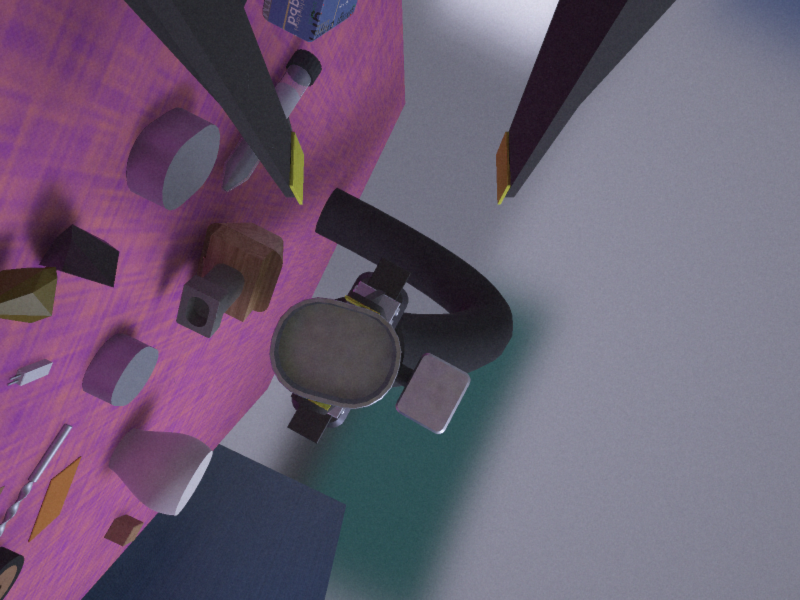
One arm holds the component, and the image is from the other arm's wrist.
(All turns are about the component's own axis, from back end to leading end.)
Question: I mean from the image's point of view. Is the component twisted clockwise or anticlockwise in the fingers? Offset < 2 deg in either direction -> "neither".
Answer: anticlockwise
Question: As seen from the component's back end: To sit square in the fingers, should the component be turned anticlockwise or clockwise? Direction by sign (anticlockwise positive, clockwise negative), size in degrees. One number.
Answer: 13.0
